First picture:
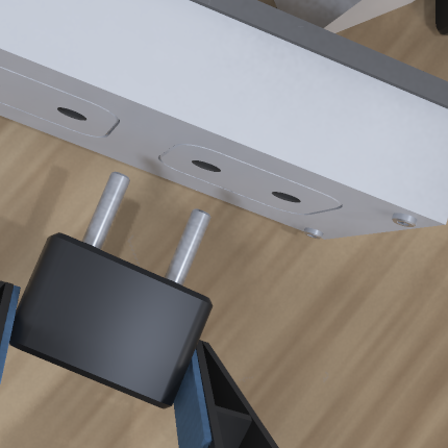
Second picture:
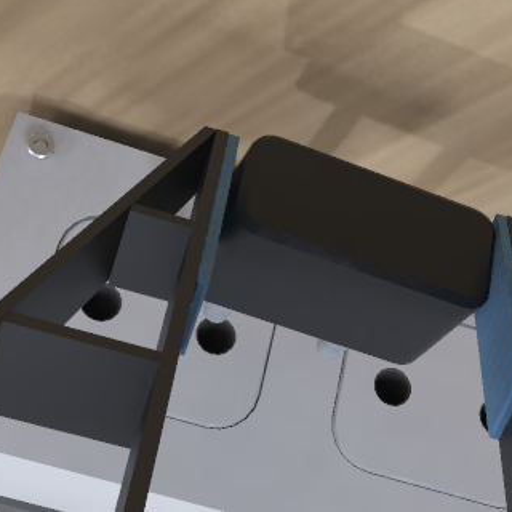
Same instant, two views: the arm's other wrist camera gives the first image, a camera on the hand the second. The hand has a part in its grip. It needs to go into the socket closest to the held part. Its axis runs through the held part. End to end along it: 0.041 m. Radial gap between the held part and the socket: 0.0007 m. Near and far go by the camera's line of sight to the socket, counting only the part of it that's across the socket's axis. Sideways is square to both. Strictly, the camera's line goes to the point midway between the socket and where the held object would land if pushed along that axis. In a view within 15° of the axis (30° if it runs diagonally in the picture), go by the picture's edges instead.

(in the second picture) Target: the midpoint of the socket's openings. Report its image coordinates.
(159, 318)
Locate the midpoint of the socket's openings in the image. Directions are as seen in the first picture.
(246, 181)
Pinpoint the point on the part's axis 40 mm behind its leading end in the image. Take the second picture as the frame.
(371, 221)
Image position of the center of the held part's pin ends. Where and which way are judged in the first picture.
(162, 193)
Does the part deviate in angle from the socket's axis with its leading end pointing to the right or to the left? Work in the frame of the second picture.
left
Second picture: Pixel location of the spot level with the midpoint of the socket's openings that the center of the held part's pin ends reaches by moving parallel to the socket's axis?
(257, 349)
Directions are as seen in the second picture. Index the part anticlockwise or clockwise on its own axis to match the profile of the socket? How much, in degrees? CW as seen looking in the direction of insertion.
0°
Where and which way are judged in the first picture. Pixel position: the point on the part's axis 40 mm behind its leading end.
(87, 370)
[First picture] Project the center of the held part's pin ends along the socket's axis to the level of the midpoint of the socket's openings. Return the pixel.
(176, 154)
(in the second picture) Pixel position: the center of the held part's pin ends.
(272, 329)
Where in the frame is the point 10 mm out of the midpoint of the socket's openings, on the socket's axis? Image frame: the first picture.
(231, 225)
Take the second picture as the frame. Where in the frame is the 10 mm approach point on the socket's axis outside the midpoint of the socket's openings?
(171, 294)
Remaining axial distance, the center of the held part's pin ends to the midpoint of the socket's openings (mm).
9.0 mm
